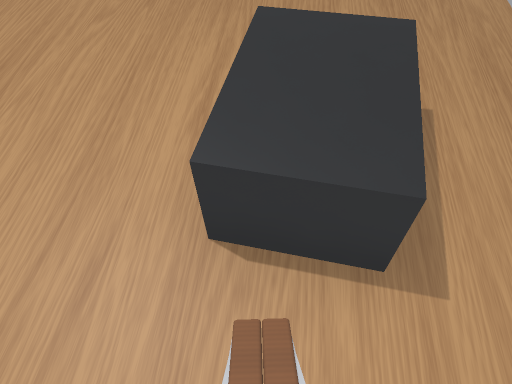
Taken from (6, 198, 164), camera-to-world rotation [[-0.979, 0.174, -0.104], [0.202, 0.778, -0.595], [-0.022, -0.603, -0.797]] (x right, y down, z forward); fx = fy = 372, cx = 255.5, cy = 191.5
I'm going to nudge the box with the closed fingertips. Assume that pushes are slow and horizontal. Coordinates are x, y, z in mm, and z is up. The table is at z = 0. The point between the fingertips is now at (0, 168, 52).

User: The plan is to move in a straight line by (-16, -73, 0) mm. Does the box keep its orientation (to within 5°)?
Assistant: No
